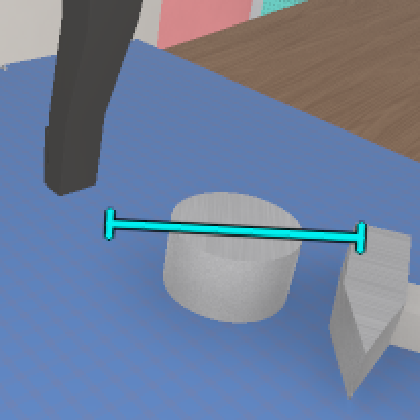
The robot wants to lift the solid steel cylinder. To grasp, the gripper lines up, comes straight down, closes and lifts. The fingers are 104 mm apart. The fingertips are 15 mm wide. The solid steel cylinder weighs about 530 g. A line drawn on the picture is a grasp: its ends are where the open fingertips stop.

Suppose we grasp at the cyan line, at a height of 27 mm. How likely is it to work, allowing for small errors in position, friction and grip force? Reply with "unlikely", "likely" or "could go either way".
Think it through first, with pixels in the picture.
Open fingertips: (109, 223) and (360, 237)
Way in: clear.
The fingers overlap it by 4 mm from their tips.
Width at the pads: 52 mm
Once gripped, the pads press on it head-on.
Weight: about 530 g
Center of mass: (229, 254), 1 mm horizontally from the middle of where it's gripped
The pads can hold that.
Answer: likely
